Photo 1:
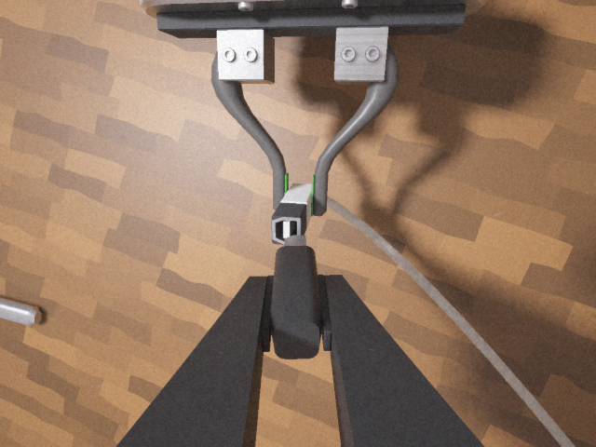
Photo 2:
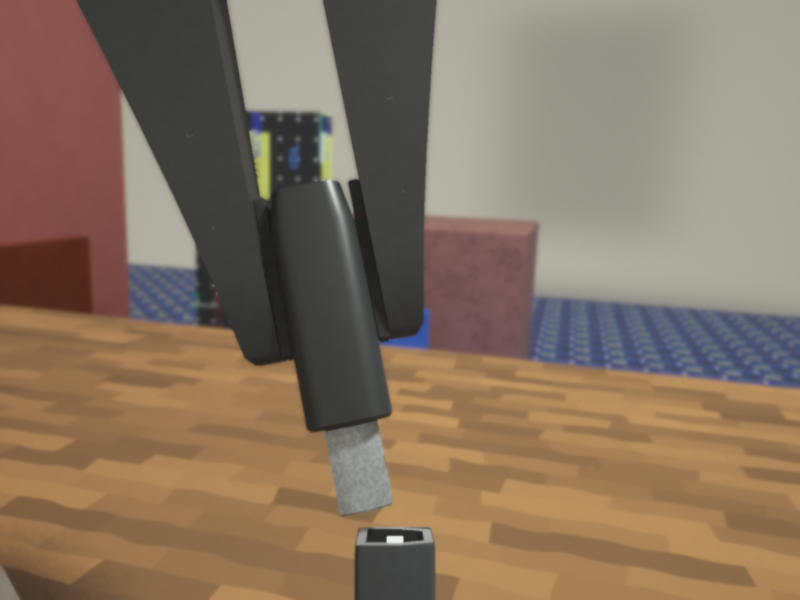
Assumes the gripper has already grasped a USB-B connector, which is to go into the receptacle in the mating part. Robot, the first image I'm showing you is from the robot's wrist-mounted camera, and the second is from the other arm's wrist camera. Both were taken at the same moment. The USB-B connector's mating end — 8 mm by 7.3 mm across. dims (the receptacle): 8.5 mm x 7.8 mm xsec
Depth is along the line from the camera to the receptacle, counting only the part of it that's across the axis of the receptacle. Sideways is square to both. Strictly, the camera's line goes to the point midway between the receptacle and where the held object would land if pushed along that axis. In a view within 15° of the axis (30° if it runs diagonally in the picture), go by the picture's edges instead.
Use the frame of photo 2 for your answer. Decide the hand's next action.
Swing the USB-B connector's tail end 11° right, pivoting on its tip. Shift the USB-B connector 4 mm right and 4 mm closer to the camera. Then push it straight in.
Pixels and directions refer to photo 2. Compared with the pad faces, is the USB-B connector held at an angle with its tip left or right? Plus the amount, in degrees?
0°
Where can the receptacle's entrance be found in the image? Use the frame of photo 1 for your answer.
(286, 231)
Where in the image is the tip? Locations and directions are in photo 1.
(295, 245)
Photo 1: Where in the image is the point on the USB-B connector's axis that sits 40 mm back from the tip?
(296, 321)
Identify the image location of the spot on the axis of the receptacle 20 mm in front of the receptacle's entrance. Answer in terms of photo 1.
(271, 259)
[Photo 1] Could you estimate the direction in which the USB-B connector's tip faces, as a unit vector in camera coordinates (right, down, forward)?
[-0.01, -0.41, 0.91]
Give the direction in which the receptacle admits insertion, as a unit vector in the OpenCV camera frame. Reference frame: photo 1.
[0.18, -0.41, 0.89]
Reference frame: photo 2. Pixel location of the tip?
(367, 506)
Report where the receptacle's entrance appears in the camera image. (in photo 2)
(395, 535)
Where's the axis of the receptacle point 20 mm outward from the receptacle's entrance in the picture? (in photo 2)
(395, 388)
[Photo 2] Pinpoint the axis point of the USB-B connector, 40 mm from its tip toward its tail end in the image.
(316, 236)
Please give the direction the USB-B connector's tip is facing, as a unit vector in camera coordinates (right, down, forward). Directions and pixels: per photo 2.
[0.20, 0.97, -0.11]
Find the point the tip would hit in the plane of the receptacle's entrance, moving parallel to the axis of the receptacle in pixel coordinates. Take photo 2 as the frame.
(367, 530)
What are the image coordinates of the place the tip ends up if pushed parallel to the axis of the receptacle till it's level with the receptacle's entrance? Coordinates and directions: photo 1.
(297, 241)
